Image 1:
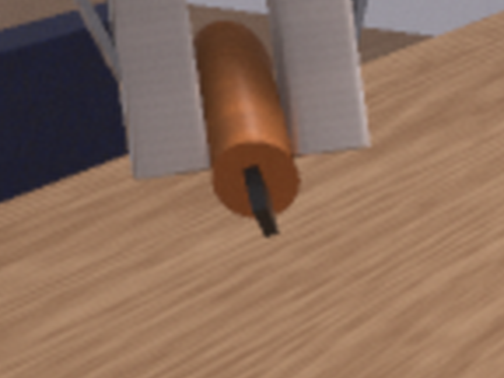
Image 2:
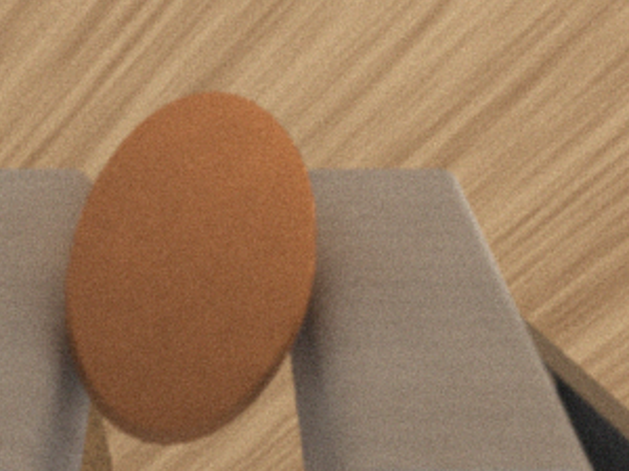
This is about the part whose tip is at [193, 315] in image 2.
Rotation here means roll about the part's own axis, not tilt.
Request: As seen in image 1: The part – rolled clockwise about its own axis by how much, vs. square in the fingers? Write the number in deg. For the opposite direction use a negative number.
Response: -15.1
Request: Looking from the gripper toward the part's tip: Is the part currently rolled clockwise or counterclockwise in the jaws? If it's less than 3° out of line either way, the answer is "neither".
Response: clockwise
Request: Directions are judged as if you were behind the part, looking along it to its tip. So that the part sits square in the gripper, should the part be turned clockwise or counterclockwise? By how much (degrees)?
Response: counterclockwise, 15.1°
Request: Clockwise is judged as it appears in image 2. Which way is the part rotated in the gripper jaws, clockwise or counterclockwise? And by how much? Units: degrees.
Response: clockwise, 15.1°
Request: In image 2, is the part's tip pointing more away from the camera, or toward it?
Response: away
